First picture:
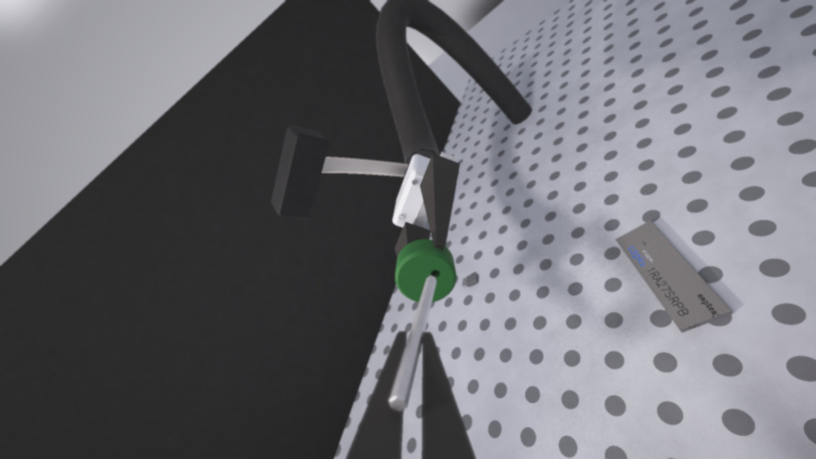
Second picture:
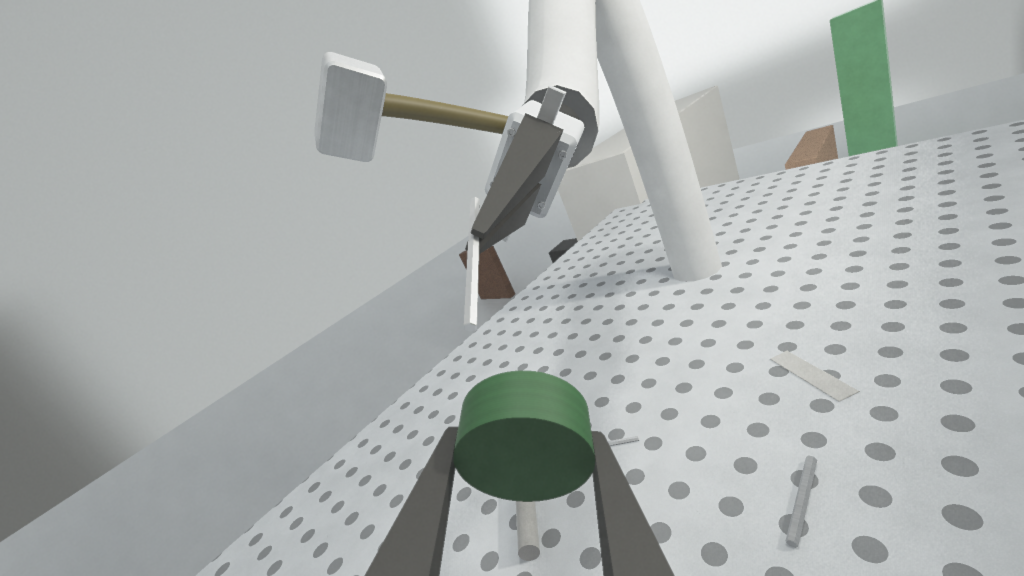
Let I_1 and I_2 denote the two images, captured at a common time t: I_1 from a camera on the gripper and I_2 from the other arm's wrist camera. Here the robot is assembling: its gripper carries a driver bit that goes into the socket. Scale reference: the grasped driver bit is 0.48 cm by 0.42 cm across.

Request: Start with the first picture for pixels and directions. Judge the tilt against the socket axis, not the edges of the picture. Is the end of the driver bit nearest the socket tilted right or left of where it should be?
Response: right

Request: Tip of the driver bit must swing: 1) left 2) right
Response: 1

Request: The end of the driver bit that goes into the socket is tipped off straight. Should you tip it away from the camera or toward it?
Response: toward

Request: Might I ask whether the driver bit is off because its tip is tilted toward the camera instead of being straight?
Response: No

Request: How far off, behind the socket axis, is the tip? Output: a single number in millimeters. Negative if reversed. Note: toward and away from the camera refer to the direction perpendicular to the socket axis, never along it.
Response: -15.4

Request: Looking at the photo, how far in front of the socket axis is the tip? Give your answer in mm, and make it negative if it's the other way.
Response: 15.4
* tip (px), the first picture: [431, 279]
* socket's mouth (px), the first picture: [435, 274]
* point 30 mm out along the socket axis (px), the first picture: [437, 308]
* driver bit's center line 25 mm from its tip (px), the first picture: [424, 307]
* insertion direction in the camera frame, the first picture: [0.04, -0.42, 0.91]
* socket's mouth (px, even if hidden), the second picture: [505, 418]
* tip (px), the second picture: [470, 327]
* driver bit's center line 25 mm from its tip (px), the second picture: [472, 275]
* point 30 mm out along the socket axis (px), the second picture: [510, 346]
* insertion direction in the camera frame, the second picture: [-0.04, 0.56, -0.82]
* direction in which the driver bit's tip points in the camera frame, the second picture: [0.04, 0.71, -0.71]
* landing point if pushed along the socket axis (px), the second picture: [456, 396]
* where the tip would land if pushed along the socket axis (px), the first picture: [430, 249]

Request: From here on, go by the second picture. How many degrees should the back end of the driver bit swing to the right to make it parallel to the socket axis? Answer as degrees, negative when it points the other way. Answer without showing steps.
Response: 6

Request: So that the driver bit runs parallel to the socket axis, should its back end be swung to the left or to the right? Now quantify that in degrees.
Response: right, 6°
